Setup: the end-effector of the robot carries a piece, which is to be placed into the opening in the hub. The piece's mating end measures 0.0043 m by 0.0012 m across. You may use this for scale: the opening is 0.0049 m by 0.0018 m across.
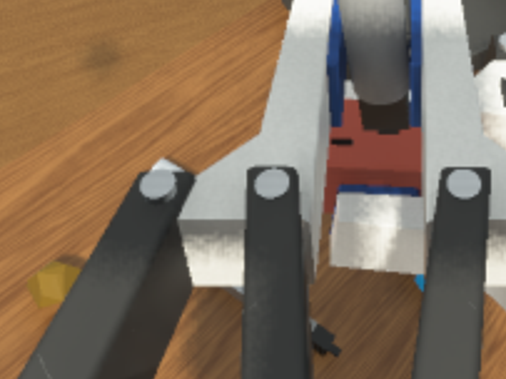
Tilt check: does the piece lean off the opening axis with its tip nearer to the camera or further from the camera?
further

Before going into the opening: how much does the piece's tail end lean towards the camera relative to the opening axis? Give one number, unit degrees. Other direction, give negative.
7

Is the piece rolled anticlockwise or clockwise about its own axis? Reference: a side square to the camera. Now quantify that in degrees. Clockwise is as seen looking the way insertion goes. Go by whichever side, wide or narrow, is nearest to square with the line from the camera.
Hard to tell from this view: probably between 19 degrees clockwise and 16 degrees anticlockwise. I'd look again from closer, or from another side.

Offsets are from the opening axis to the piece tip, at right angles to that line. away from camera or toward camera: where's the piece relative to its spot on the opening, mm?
toward camera, 6.3 mm

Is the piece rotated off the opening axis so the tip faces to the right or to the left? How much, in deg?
right, 8 degrees

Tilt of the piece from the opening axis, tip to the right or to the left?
right

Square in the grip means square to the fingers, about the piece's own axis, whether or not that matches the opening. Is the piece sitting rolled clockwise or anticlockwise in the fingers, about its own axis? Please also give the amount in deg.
Can't tell exactly from this view: somewhere between 26 degrees clockwise and 9 degrees anticlockwise. A closer look or another angle would help.

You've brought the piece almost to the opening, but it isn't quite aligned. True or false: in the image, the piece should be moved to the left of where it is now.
True

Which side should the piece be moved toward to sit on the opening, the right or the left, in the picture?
left

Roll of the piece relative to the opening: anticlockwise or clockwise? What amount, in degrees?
Unclear from this view: probably between 25 degrees clockwise and 10 degrees anticlockwise. A closer look or another angle would help.
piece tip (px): [388, 132]
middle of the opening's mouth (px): [341, 141]
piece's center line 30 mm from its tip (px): [375, 33]
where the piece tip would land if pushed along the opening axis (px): [385, 170]
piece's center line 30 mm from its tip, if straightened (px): [399, 17]
